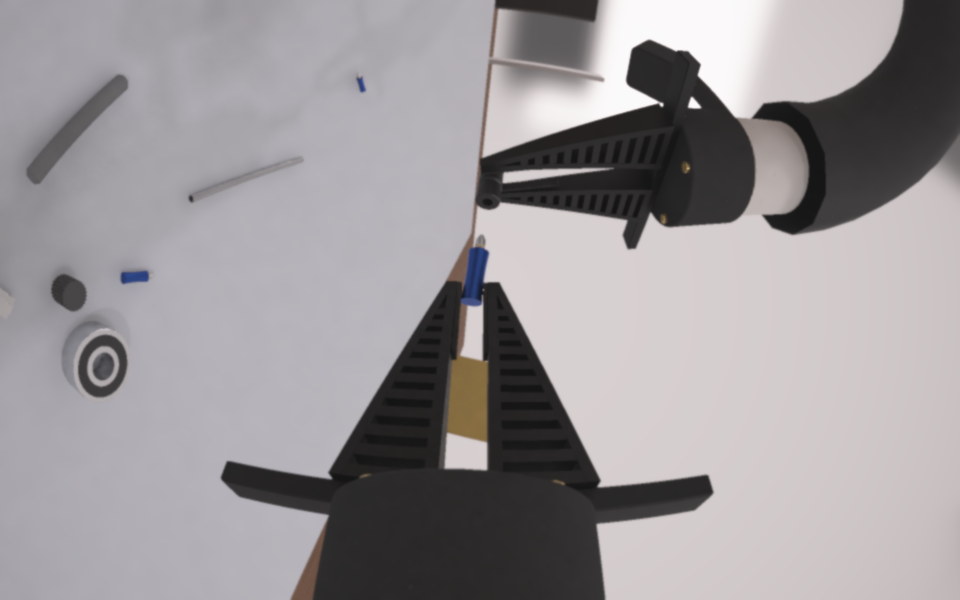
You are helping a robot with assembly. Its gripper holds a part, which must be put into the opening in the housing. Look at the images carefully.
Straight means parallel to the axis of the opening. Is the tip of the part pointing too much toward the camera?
Yes
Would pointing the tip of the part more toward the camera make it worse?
Yes
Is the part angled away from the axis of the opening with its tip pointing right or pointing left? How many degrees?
0°
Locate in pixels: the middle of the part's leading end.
[481, 235]
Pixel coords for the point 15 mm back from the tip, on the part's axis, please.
[476, 270]
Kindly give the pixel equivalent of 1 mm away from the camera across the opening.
1.6
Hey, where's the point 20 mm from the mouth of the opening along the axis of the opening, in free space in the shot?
[481, 240]
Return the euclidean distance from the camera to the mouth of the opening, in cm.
16.7 cm
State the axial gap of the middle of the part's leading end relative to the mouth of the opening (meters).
0.019
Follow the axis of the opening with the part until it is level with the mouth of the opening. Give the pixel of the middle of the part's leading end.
[487, 199]
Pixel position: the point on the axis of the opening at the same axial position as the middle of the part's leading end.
[481, 237]
